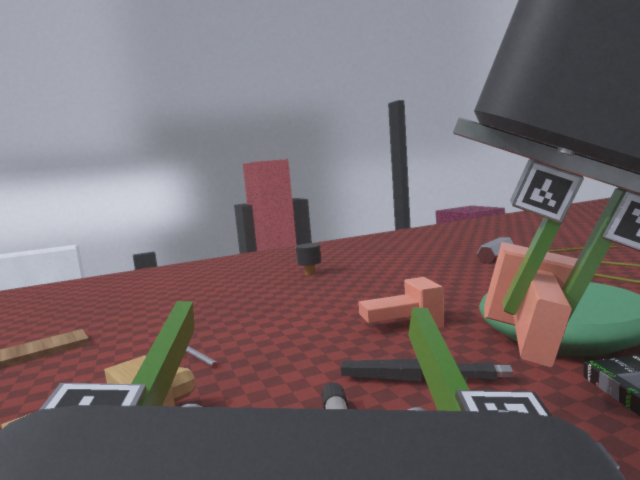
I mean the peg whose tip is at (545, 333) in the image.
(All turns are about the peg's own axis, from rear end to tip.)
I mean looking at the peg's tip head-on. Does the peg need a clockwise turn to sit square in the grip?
yes
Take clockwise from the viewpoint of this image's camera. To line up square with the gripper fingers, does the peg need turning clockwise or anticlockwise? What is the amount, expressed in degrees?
9 degrees clockwise
